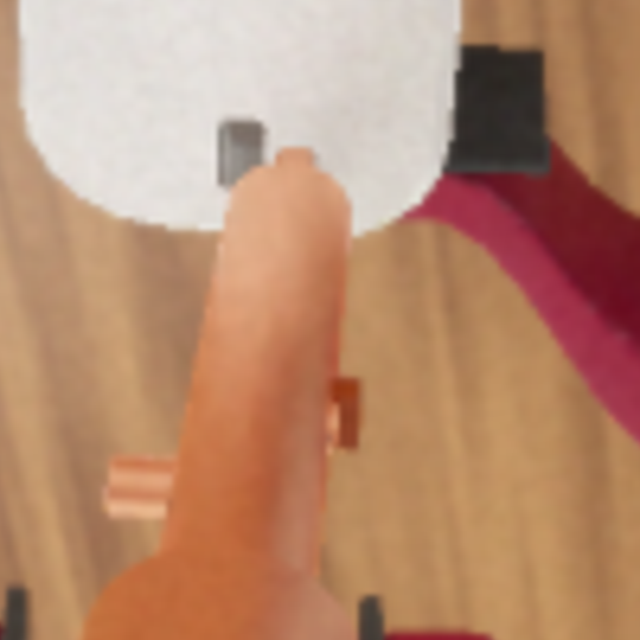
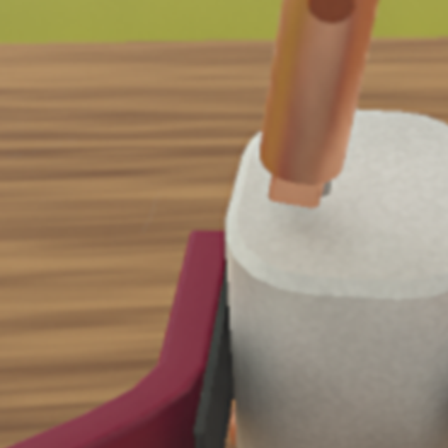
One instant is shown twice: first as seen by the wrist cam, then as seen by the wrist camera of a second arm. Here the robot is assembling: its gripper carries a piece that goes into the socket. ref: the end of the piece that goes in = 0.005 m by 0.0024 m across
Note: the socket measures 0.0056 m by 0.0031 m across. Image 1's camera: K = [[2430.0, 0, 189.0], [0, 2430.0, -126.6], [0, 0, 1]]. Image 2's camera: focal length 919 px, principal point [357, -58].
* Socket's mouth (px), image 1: [241, 155]
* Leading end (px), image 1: [295, 181]
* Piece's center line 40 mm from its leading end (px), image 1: [233, 594]
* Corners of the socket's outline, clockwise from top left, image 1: [217, 115], [267, 120], [264, 194], [215, 190]
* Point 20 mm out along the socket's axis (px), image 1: [197, 370]
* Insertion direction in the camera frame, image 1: [0.14, -0.49, 0.86]
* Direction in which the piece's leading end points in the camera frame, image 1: [0.11, -0.35, 0.93]
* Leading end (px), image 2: [294, 196]
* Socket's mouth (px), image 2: [302, 185]
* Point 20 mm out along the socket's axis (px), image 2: [301, 7]
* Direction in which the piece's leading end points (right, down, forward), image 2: [-0.17, 0.88, 0.45]
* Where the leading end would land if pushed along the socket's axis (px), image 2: [294, 209]
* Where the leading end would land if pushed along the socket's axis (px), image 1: [297, 166]

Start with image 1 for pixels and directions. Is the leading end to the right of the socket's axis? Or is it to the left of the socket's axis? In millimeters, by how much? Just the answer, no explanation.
Right, 3.5 mm

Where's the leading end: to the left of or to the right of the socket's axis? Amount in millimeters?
Right, 3.5 mm

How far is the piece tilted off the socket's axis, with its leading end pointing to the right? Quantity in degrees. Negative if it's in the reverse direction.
0

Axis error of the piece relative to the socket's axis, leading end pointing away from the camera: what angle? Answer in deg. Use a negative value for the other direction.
9

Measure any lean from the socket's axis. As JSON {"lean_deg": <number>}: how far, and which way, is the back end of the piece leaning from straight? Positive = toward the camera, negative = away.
{"lean_deg": 9}

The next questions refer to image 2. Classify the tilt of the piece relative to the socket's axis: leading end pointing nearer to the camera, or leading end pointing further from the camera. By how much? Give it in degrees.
Further, 2°

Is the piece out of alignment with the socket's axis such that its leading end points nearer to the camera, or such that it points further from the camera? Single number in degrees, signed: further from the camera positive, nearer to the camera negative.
2

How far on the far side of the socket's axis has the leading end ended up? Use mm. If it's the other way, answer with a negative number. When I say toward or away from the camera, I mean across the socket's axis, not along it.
-3.4

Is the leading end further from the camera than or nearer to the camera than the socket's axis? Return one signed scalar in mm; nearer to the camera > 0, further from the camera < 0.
3.4
